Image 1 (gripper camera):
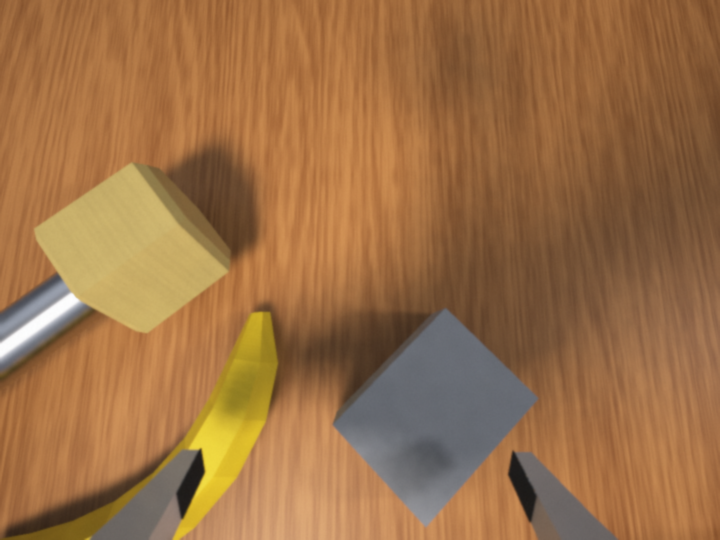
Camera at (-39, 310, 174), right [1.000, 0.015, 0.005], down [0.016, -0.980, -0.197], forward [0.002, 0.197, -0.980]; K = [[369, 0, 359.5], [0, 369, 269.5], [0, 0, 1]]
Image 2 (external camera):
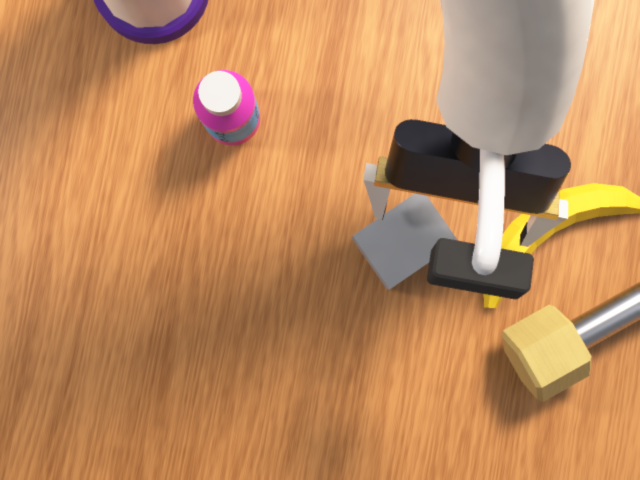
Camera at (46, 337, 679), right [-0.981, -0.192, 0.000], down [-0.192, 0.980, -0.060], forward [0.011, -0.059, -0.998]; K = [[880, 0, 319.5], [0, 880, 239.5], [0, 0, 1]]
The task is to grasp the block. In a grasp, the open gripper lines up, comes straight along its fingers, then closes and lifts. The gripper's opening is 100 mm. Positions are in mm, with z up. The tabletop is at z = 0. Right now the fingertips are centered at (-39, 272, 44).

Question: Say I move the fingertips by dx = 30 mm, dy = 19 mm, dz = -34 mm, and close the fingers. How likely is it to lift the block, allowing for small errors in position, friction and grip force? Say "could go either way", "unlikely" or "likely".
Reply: likely
